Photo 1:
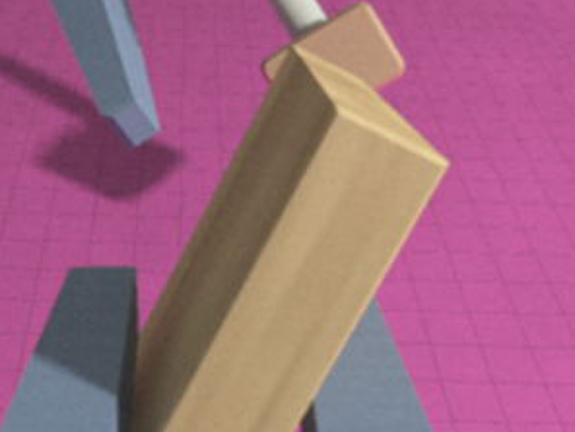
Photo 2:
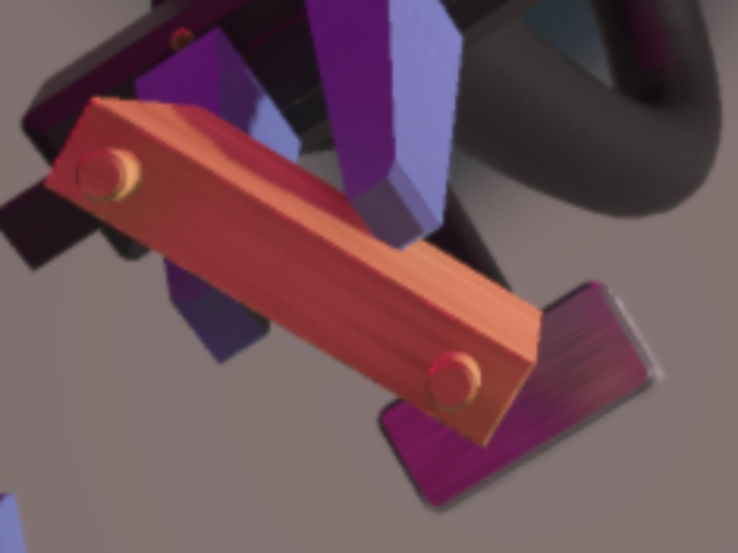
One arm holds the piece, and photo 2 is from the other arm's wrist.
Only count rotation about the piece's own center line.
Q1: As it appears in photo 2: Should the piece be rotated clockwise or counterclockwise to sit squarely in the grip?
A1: clockwise

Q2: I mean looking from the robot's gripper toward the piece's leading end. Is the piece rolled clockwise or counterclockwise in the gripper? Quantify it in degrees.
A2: clockwise, 26.9 degrees

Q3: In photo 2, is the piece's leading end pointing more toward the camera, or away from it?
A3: toward

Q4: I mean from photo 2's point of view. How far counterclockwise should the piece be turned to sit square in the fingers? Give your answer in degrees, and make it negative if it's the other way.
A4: -26.9

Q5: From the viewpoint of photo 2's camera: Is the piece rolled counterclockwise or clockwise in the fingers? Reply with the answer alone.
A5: counterclockwise
